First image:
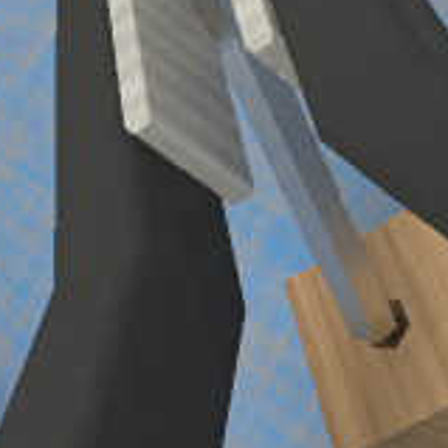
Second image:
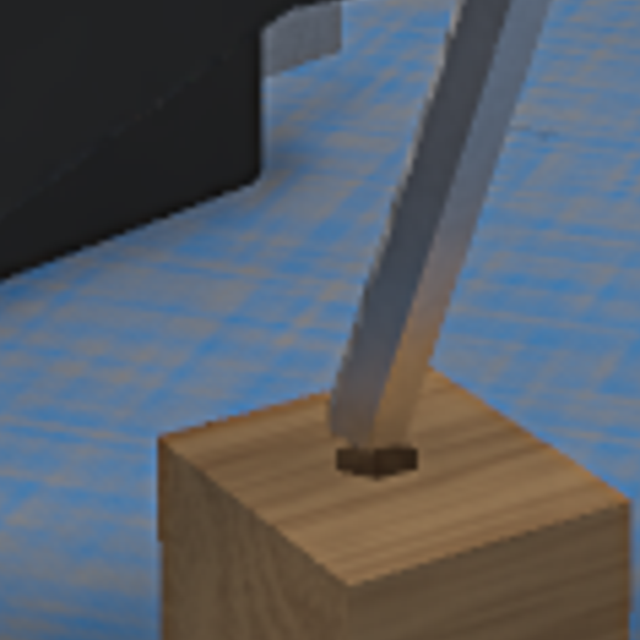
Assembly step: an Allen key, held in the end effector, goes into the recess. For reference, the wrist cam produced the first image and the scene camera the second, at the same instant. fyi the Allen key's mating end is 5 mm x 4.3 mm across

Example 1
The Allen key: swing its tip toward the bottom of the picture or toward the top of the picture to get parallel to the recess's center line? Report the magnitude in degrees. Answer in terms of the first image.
19.5 degrees up
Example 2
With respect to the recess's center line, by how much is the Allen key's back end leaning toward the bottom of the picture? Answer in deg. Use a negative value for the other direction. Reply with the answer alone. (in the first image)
-19.5
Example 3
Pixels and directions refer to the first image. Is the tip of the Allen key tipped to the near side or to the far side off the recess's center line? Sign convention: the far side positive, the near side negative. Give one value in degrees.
8.2
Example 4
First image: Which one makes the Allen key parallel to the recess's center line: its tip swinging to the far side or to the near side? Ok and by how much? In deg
8.2 degrees to the near side
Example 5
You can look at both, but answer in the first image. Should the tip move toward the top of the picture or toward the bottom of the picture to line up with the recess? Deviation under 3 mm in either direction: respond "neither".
neither
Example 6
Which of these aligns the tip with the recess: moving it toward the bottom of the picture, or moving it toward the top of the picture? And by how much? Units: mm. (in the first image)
0.6 mm up
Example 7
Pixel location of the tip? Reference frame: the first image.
[371, 321]
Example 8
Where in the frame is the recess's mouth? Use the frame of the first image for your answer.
[385, 323]
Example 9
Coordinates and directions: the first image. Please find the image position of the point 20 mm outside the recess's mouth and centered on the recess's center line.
[253, 228]
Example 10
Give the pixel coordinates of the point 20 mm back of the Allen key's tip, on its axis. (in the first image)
[305, 178]
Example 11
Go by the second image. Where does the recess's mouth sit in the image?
[376, 459]
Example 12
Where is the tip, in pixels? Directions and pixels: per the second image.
[364, 425]
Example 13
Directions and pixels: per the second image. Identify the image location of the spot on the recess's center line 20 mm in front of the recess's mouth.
[376, 123]
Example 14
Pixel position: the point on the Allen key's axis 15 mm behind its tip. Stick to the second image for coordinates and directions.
[432, 218]
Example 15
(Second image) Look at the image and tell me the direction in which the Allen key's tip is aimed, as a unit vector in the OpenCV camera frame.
[-0.26, 0.81, 0.53]
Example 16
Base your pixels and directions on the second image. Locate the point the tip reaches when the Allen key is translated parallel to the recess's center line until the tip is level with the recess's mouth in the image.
[364, 458]
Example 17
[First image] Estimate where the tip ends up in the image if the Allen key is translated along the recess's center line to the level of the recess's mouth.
[383, 330]
